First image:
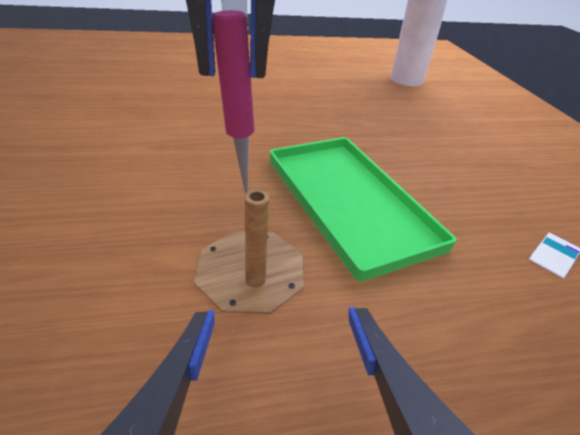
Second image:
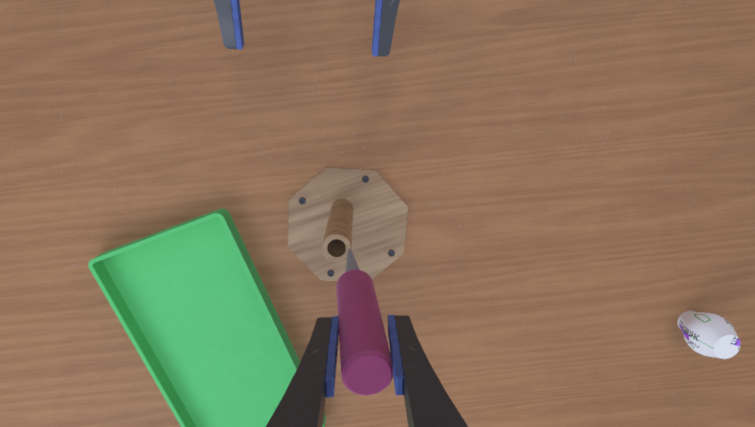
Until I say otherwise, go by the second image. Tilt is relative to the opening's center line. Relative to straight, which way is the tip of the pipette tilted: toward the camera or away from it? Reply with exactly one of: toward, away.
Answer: toward

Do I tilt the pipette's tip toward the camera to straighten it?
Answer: No.

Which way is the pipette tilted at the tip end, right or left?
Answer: Left

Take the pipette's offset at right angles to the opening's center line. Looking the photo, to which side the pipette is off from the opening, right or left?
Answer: Right
